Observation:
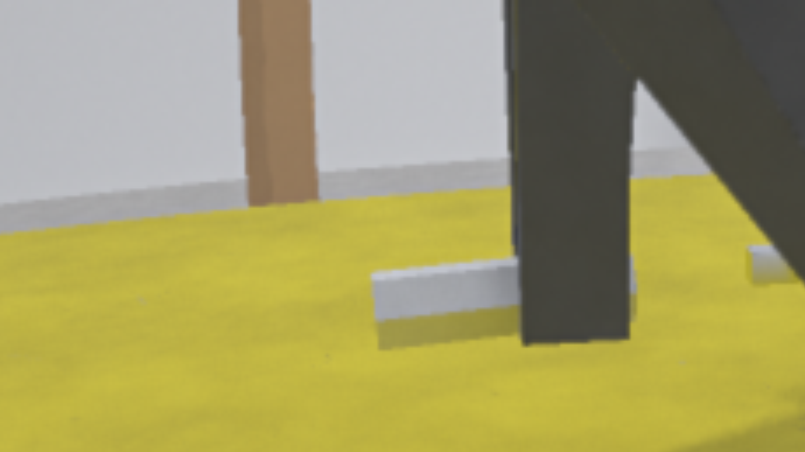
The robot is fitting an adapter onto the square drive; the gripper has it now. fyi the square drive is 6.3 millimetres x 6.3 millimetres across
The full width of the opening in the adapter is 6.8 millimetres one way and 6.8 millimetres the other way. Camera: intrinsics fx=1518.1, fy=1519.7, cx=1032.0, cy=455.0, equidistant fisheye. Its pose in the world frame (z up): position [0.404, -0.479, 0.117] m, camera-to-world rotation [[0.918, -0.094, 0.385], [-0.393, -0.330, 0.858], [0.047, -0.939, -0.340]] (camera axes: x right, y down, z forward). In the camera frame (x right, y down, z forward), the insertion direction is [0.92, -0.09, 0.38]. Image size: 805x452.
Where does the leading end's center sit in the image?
(630, 283)

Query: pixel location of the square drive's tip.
(749, 265)

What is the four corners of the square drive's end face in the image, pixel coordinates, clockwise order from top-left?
(745, 245), (753, 252), (753, 286), (745, 278)

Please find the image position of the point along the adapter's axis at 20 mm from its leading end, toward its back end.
(524, 294)

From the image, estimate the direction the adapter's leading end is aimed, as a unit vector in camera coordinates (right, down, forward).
[0.91, -0.12, 0.40]

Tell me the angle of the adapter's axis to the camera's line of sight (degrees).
80.7

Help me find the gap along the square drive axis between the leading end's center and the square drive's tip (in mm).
22

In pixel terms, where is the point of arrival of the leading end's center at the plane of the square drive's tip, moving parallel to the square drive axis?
(745, 276)

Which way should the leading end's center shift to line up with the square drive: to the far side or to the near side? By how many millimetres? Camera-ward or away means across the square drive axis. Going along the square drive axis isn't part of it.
Hard to tell from this view: probably between 13 mm to the near side and 0 mm. A closer look or another angle would help.

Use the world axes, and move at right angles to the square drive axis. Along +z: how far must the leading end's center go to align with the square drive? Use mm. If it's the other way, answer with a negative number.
3

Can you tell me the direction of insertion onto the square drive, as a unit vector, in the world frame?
[1.00, 0.00, 0.00]

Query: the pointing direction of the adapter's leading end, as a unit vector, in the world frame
[1.00, 0.03, 0.02]

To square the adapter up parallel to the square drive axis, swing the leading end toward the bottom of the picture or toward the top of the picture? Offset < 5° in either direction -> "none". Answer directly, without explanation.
none

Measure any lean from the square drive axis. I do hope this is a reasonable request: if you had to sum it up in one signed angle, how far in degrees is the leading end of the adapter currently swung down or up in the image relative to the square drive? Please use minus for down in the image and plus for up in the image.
+1.7°
